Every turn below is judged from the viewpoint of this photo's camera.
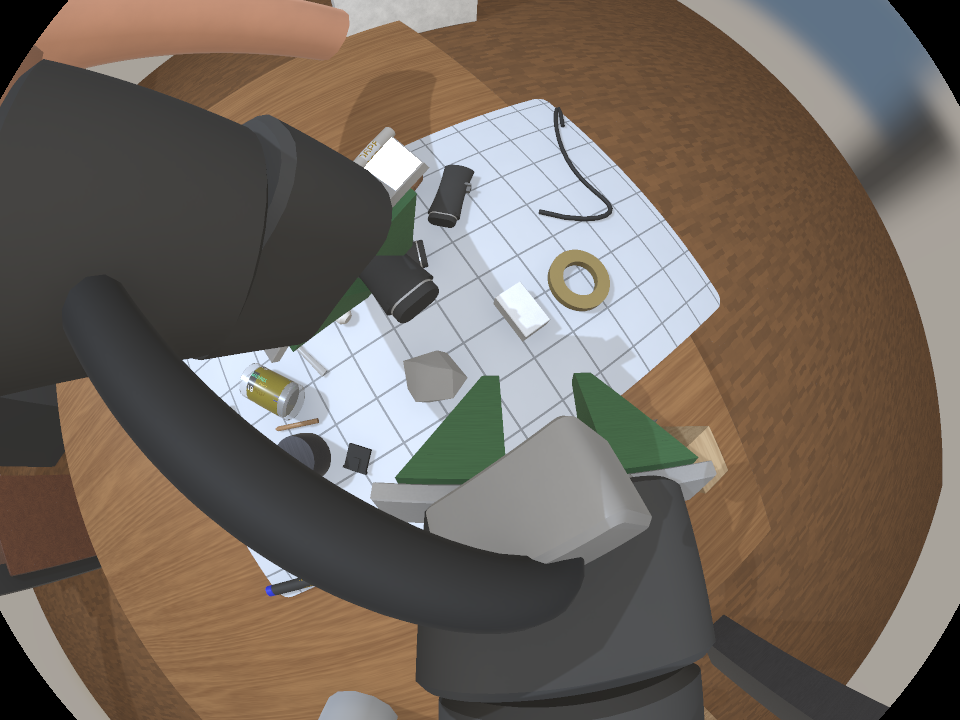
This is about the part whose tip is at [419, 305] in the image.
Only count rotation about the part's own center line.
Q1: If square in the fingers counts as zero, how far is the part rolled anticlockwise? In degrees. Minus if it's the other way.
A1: -25
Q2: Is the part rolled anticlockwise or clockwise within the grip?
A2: clockwise
